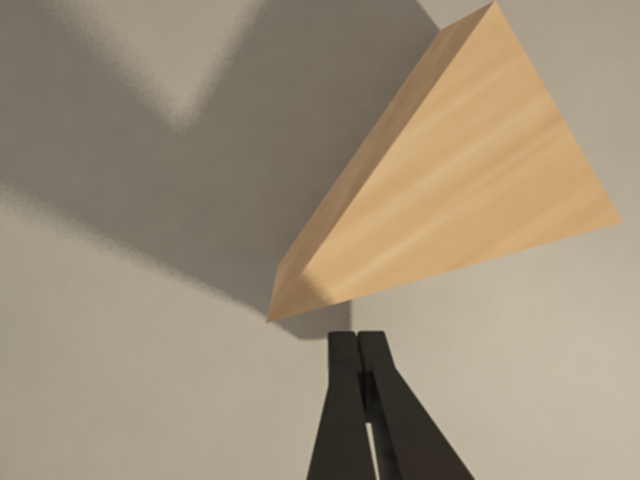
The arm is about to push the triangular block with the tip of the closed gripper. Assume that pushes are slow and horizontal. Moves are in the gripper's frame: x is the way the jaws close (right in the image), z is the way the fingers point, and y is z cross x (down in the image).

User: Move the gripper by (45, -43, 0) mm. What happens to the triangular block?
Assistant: It slides, and turns counterclockwise by about 15° (seen from above).

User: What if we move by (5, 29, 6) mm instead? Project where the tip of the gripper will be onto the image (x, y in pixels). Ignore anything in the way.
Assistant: (371, 432)
